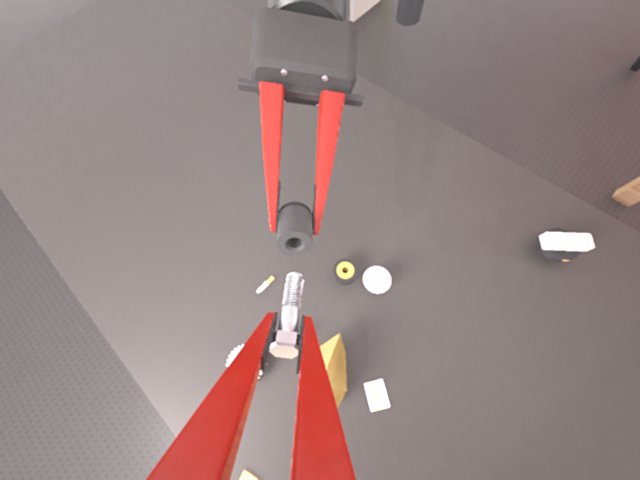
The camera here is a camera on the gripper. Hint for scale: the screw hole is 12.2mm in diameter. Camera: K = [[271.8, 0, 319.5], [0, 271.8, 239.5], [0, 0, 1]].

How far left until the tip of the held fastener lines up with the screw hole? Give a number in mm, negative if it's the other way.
0.6
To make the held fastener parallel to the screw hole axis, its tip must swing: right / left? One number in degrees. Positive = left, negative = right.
6
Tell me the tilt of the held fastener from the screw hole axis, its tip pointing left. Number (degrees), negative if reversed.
-6
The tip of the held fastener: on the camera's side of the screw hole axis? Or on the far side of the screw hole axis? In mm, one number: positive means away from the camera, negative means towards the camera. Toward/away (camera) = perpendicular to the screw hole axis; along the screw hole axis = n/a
-4.9
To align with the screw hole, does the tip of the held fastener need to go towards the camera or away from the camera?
Away
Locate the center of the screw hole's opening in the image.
x=294, y=244
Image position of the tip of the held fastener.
x=295, y=277
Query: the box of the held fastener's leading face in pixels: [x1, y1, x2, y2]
[287, 272, 303, 282]
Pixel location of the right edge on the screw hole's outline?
x=302, y=244
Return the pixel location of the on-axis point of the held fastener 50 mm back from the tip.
x=284, y=348
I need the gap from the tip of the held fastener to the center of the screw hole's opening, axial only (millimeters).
35.9 mm
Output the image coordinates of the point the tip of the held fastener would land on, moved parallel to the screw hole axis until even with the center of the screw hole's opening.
x=295, y=240
